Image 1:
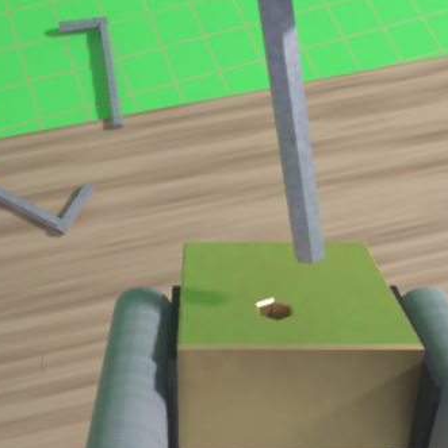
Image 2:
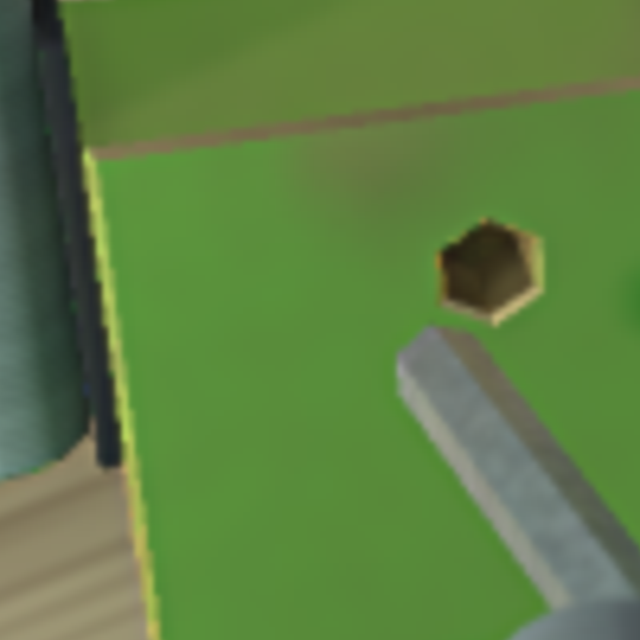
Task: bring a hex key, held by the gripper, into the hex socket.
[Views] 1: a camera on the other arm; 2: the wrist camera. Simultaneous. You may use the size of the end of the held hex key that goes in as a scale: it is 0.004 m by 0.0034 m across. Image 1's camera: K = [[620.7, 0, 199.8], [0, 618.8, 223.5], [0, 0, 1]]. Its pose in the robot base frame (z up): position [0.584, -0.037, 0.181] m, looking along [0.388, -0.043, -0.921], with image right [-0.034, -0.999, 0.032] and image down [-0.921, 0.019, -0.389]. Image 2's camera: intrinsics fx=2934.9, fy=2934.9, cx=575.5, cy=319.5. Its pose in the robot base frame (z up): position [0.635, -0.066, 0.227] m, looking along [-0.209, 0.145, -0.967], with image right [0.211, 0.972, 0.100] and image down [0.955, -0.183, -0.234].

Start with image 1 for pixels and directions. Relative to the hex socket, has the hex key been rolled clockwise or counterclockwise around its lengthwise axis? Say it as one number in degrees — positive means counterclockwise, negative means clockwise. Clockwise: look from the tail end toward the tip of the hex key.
3
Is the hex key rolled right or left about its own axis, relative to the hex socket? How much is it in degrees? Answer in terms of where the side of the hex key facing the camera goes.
right, 3°
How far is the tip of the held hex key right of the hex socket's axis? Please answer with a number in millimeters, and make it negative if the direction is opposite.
3.9
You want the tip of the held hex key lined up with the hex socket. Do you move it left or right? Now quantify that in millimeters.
left, 3.9 mm
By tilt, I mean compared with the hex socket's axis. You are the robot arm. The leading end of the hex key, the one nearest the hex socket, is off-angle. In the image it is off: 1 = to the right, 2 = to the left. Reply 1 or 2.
1
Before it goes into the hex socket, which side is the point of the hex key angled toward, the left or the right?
It's angled toward the right.
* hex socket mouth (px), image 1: (275, 309)
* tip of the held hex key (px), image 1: (309, 257)
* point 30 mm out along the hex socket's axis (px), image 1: (288, 77)
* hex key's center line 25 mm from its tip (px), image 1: (282, 55)
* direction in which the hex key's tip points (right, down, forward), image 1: [0.19, 0.91, 0.37]
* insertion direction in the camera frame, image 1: [0.00, 0.92, 0.40]
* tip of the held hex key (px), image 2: (434, 361)
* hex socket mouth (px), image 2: (490, 272)
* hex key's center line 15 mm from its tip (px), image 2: (579, 555)
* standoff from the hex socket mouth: 7.8 mm
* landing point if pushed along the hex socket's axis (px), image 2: (403, 272)
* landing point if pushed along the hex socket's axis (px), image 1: (305, 311)
